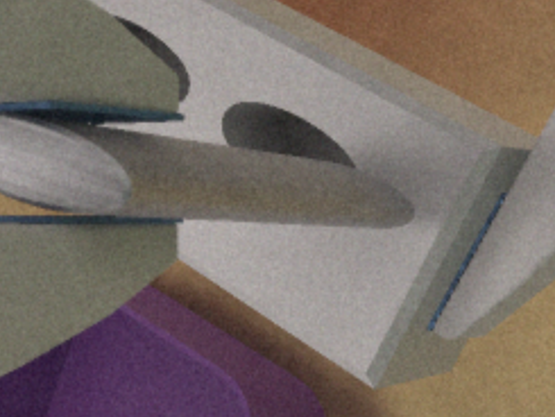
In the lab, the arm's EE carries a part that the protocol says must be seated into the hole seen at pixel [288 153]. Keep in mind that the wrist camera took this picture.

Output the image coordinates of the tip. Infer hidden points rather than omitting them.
(342, 193)

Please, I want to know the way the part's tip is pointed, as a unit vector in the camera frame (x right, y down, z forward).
[0.48, 0.01, 0.87]

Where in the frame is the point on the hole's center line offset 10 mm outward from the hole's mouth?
(250, 150)

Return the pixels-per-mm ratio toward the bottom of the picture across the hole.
7.9

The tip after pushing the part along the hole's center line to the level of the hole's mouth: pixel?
(357, 193)

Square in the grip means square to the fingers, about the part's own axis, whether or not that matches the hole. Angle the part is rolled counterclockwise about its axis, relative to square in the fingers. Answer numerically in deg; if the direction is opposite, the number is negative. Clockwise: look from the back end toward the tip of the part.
-16

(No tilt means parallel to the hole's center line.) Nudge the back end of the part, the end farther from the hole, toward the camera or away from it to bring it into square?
Away from it

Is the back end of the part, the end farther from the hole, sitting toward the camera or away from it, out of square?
Toward the camera

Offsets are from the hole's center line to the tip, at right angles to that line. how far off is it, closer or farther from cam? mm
closer, 9.9 mm

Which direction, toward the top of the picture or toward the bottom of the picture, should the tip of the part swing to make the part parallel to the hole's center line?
Up

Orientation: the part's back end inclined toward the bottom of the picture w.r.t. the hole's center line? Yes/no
No

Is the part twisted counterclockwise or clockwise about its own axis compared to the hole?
Counterclockwise

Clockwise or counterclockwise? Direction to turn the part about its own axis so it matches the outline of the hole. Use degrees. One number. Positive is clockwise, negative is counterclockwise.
12

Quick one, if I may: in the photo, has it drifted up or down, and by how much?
Down, 4.7 mm

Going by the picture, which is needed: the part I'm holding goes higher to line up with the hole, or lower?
higher

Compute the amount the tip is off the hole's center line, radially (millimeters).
11.0 mm
